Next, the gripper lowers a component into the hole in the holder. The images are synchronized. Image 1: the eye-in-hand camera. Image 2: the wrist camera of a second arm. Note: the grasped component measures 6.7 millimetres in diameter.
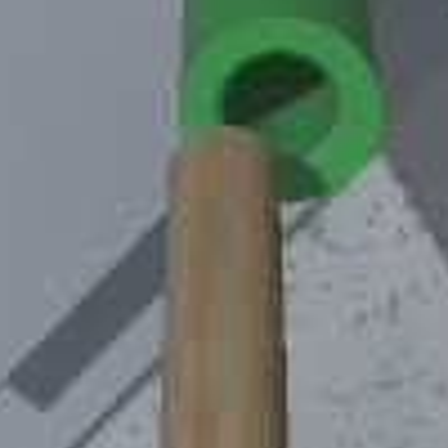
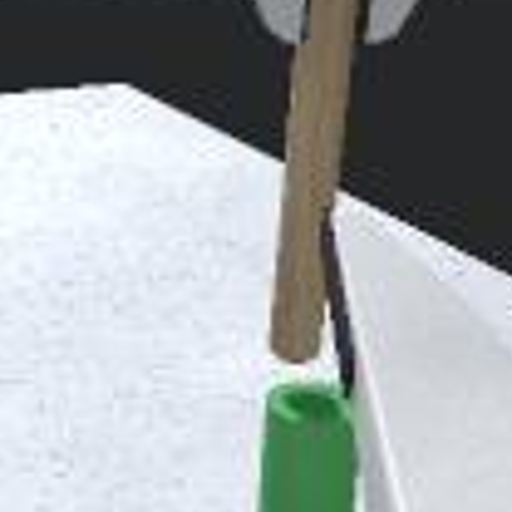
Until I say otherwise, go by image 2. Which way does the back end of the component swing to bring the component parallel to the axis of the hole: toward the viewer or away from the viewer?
Away

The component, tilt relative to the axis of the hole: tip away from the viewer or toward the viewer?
Away

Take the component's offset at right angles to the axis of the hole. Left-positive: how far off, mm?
3 mm

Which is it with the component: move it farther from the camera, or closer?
Move it farther from the camera, 2 mm.

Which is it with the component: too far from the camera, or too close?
Too close to the camera, 2 mm.

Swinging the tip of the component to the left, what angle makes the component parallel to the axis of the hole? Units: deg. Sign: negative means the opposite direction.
-1
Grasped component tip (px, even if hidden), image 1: [223, 168]
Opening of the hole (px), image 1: [280, 112]
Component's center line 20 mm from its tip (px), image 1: [223, 339]
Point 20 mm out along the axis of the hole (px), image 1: [285, 254]
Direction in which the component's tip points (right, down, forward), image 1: [0.00, -0.54, 0.84]
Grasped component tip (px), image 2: [293, 354]
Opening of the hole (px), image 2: [314, 402]
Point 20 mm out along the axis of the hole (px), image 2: [326, 257]
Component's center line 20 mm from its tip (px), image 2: [308, 209]
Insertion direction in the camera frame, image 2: [-0.05, 0.96, 0.27]
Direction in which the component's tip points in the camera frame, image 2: [-0.06, 0.95, 0.32]
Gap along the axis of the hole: 7 mm
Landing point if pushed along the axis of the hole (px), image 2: [289, 405]
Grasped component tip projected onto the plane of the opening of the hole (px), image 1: [224, 121]

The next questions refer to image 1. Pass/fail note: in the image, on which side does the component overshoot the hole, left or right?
Left

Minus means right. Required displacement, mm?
-4 mm
